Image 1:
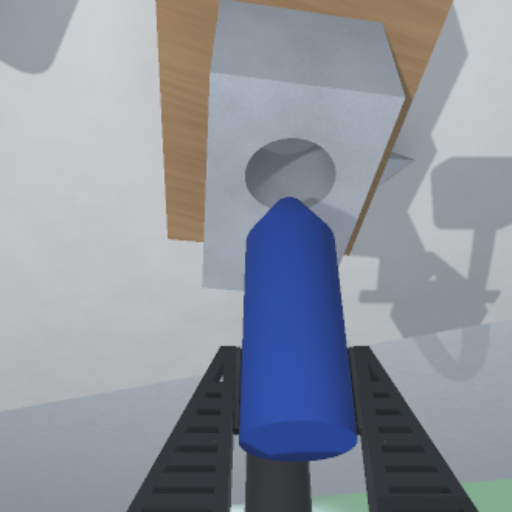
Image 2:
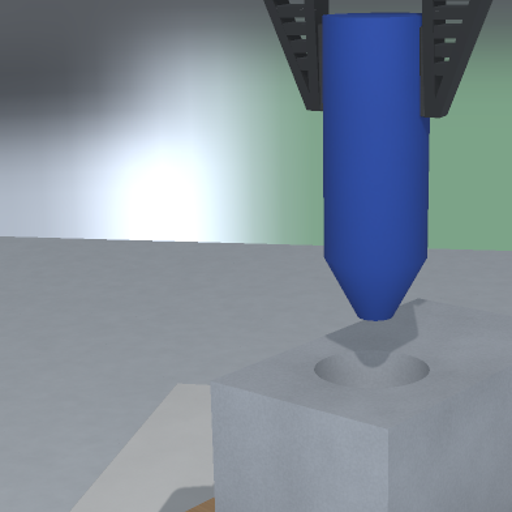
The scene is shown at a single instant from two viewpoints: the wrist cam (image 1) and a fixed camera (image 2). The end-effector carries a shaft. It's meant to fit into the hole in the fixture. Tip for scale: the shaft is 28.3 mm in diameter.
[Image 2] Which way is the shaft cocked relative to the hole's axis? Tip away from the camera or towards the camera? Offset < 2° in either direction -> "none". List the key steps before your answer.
If it were straight, the shaft would be seen about 73° from end-on
It's seen about 74° from end-on
Its tail end leans 74 - 73 = 1° away from the camera, so its tip points towards the camera
Answer: none

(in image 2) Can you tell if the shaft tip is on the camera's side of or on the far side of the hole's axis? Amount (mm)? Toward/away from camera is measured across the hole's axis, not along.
Camera's side, 0.1 mm
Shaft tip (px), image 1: [288, 208]
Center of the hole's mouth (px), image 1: [290, 177]
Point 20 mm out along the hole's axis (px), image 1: [291, 216]
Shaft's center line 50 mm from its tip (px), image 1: [293, 333]
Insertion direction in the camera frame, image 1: [0.00, -0.81, 0.59]
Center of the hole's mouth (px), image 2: [371, 368]
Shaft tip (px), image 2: [375, 315]
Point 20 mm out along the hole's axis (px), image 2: [371, 300]
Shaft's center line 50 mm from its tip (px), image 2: [376, 135]
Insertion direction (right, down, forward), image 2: [0.02, 0.96, 0.28]
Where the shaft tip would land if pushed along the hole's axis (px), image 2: [375, 368]
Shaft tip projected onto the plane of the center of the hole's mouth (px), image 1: [287, 178]

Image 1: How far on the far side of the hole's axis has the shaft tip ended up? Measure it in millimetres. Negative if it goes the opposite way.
0.3
